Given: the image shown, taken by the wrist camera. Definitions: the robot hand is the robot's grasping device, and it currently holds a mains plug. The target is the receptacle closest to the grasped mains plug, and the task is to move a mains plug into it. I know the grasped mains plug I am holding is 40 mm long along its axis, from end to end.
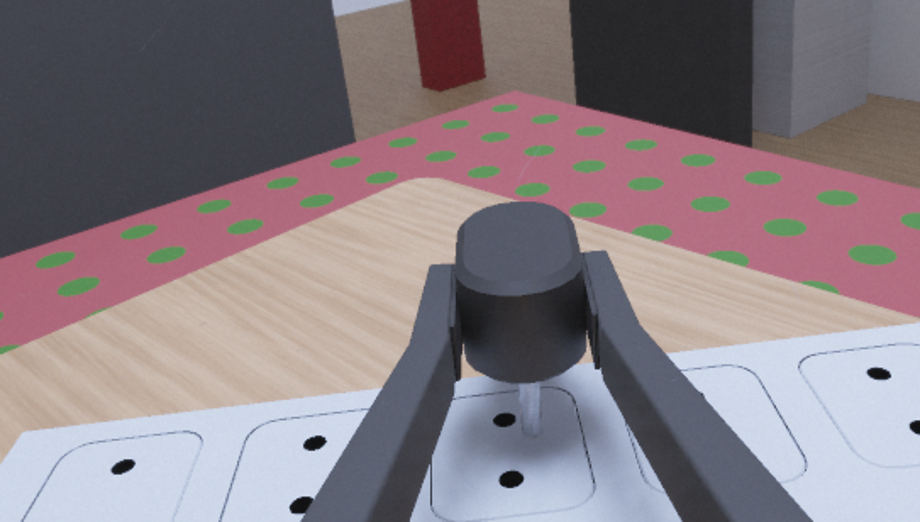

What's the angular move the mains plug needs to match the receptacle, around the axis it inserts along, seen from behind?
3 degrees counterclockwise
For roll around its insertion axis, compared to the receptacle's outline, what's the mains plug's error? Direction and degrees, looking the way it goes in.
Clockwise 3°
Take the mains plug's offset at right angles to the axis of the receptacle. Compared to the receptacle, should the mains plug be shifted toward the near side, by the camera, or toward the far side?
Toward the near side, 11.6 mm.
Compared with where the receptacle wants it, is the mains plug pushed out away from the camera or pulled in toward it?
Pushed out
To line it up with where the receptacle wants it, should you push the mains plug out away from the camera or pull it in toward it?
Pull in
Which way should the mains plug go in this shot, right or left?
It should go left.
